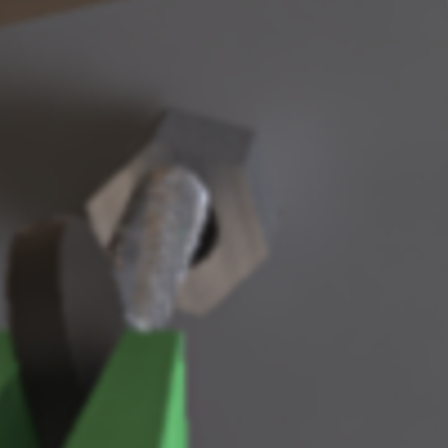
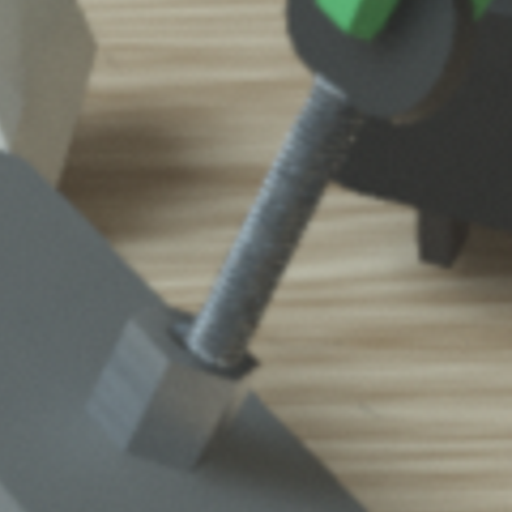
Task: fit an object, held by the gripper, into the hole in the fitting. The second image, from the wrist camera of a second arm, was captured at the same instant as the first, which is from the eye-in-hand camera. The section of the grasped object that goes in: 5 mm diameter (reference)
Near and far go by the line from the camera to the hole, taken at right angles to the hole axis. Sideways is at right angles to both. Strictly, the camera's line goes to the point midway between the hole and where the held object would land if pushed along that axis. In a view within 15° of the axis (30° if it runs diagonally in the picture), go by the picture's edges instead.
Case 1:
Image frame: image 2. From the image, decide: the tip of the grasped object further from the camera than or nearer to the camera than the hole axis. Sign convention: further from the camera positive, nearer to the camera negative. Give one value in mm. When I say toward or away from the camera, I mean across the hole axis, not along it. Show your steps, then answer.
Image 2: tip at (212, 351), hole at (196, 341)
Image 1: tip at (169, 201), hole at (177, 230)
Let g be the gap along the axis, d the offset away from image 2's camera, and s the offset to the right in image 2
s ≈ 1.5 mm
In image 2 it looks -0.2 mm out along the axis: 0.92 g + 0.4 d = -0.2
In image 1 it looks -1.5 mm out along the axis: 0.31 g + 0.92 d - 0.22 s = -1.5
Solving: g = 0.4 mm, d = -1.4 mm
Answer: -1.4

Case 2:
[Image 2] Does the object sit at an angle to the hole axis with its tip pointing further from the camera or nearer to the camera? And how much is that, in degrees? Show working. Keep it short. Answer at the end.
Tip at (212, 351)
20 mm back along its center line: (317, 141)
If it were straight, that would be at (317, 145)
The difference has a component of 3.9 px further from the camera
At about 3.92 px/mm, that's 3.9 / 3.92 = 1.0 mm
Its back end leans asin(1.0 / 20) = 3° that way, so its tip points nearer to the camera
Answer: nearer, 3°
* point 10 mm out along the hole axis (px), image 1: (159, 278)
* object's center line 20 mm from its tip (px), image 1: (121, 316)
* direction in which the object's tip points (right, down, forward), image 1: [0.01, -0.33, 0.94]
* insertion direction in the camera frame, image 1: [-0.02, -0.29, 0.96]
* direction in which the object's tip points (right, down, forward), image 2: [-0.46, 0.85, 0.25]
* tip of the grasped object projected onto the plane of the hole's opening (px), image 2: (210, 355)
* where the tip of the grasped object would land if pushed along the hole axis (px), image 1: (170, 200)
